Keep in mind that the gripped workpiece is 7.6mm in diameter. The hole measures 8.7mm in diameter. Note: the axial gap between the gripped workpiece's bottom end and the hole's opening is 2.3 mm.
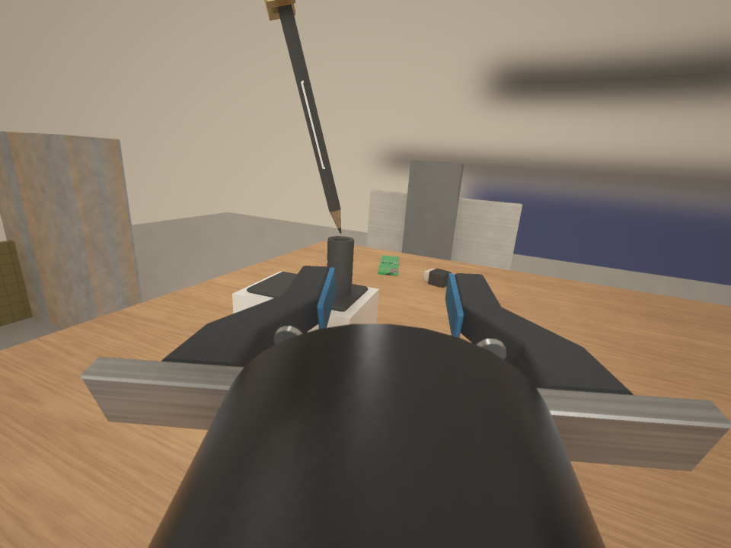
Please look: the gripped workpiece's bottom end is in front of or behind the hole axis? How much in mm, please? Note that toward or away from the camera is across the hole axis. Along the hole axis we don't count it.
Unclear from this view: probably between 3.0 mm in front and 8.0 mm behind. I'd look again from closer, or from another side.
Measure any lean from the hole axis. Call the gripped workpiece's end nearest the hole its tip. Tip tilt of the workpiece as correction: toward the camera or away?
As correction, the tip should be tilted 2.5° toward the camera.
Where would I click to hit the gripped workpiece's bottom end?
(340, 233)
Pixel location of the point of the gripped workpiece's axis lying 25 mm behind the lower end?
(330, 190)
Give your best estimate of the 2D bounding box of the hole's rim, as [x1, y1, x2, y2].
[333, 237, 348, 240]
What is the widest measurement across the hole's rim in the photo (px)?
15
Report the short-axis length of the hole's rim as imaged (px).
3
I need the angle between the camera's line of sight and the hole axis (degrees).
77.8
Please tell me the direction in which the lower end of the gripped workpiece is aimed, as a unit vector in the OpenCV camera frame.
[0.21, 0.91, 0.35]
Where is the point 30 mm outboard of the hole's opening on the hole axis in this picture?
(343, 184)
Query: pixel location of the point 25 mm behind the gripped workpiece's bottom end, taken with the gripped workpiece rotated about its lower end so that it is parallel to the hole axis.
(342, 188)
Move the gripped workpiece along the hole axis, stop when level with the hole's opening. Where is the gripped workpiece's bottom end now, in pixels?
(340, 237)
